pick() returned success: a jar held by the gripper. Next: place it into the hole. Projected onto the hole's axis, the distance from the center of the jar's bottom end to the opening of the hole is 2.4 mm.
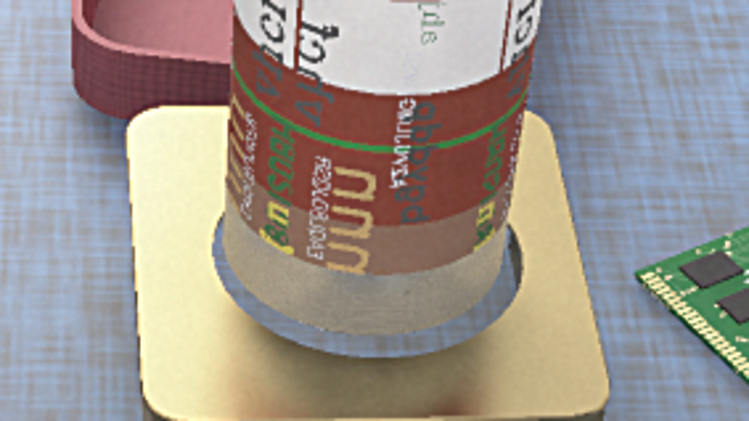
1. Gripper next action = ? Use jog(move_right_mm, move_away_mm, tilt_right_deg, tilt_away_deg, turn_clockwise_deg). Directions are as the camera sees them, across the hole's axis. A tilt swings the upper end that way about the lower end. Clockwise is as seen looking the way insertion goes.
jog(1.3, 1.8, 0, 0, 0)
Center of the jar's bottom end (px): [362, 249]
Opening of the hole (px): [368, 253]
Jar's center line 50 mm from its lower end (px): [381, 50]
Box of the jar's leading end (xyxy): [232, 168, 491, 335]
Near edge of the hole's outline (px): [358, 356]
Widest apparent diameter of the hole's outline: 312 px
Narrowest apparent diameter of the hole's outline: 199 px
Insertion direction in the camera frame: [-0.06, 0.65, 0.76]
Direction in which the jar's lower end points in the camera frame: [-0.07, 0.65, 0.76]
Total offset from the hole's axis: 2.2 mm
